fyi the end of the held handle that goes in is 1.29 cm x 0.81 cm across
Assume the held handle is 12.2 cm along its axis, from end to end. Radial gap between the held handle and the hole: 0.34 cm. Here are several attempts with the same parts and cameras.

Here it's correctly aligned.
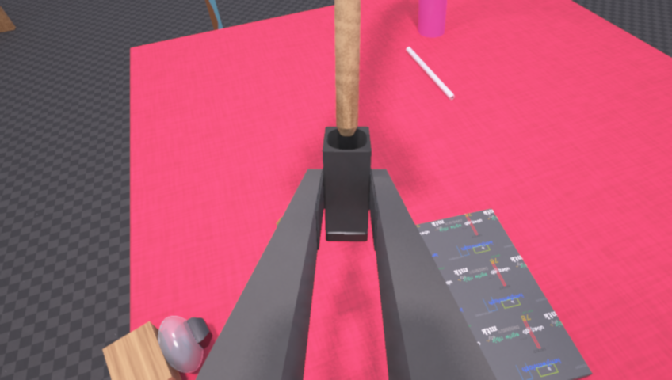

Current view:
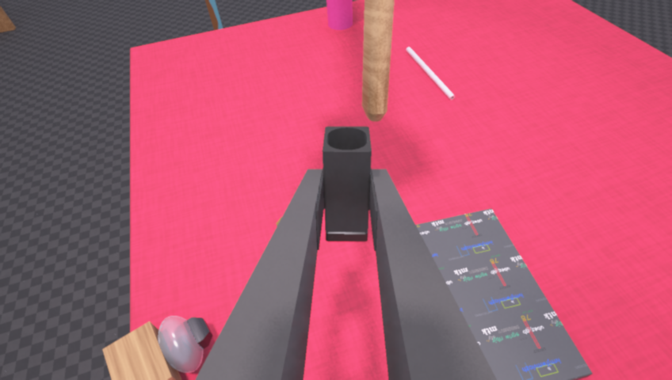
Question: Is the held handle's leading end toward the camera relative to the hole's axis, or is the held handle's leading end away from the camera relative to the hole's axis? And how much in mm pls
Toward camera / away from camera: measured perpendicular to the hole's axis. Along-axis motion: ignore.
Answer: 10.5 mm away
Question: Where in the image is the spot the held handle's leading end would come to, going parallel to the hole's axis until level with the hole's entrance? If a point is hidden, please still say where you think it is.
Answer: [373, 127]

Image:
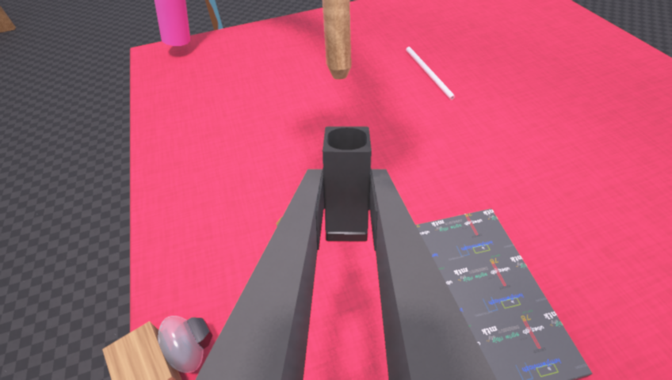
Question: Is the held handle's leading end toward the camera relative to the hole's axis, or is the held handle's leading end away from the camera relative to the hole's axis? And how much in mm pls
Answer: 4.2 mm away
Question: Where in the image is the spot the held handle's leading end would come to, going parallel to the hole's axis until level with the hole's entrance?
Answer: [339, 133]

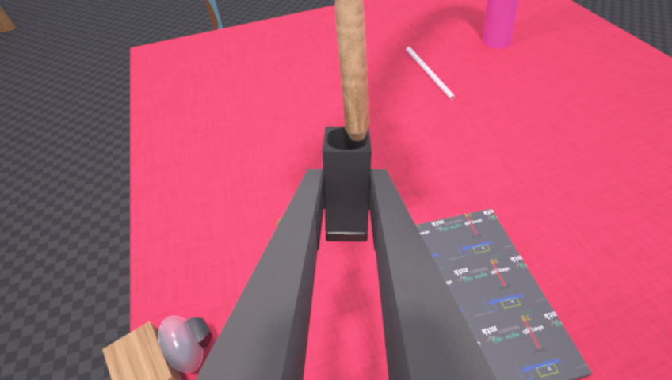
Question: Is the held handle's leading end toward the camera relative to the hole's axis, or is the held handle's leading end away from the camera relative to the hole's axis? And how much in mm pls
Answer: 2.6 mm toward
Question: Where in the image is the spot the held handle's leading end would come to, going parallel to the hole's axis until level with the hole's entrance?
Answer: [358, 141]

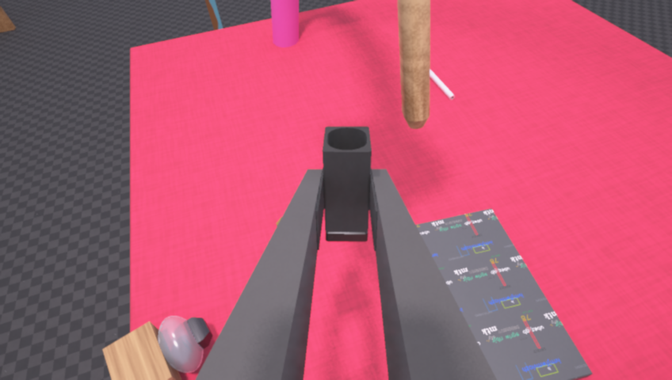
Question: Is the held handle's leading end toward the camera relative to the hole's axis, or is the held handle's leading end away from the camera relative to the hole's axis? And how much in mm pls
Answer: 12.1 mm toward
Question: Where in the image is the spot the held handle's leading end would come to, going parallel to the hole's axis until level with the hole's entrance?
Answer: [412, 155]
